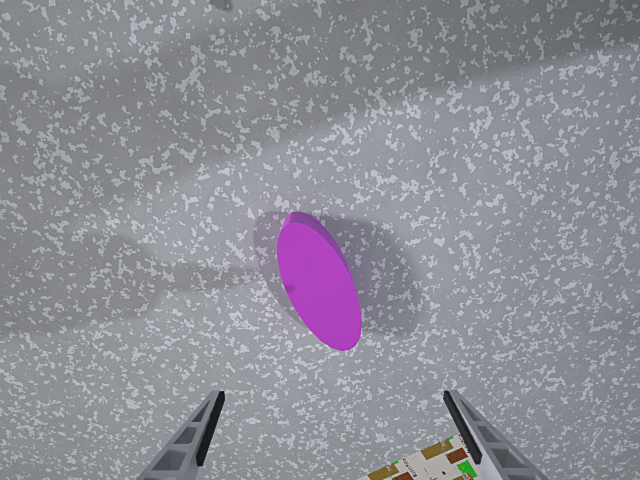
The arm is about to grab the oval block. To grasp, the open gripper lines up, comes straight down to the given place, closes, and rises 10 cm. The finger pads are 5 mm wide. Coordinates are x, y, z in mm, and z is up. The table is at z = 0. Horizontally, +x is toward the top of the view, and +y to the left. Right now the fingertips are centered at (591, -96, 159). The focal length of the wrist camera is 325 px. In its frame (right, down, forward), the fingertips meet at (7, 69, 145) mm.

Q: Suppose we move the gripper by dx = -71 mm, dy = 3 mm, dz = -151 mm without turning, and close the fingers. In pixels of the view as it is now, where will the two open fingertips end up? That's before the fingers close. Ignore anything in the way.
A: (269, 335) and (371, 335)

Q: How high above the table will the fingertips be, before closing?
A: 8 mm

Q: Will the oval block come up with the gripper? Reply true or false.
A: false

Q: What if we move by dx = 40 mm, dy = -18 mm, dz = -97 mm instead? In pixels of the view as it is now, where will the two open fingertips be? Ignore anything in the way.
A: (282, 241) and (422, 242)

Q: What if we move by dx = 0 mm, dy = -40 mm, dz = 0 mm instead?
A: (316, 393) and (532, 393)

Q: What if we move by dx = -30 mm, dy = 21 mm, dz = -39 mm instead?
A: (211, 385) and (376, 385)

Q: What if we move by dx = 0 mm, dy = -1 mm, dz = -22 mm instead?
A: (238, 362) and (428, 362)
